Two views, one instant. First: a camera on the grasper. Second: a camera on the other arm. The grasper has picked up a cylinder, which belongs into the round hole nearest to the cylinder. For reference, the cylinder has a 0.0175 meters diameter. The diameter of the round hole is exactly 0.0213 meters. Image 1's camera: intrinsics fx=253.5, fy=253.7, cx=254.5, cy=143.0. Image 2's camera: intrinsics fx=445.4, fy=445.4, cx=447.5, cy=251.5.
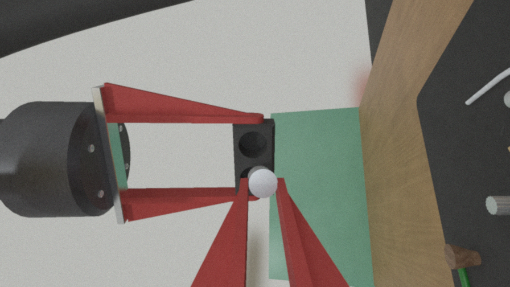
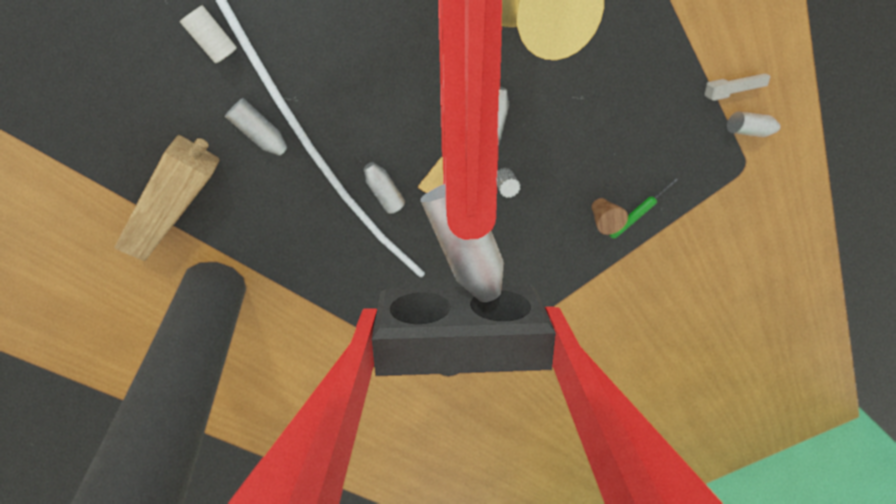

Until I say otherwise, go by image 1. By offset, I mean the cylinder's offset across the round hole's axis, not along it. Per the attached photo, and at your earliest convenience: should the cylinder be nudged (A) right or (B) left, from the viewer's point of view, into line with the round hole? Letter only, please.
B
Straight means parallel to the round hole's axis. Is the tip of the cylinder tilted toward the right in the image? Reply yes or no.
no
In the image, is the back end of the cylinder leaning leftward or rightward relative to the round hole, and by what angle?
Rightward, 3°
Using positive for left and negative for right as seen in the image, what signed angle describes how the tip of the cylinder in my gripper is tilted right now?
3°
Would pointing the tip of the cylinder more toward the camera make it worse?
No
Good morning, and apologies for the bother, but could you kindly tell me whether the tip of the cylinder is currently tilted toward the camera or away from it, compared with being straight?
Away
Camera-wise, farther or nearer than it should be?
Nearer
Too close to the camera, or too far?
Too close.
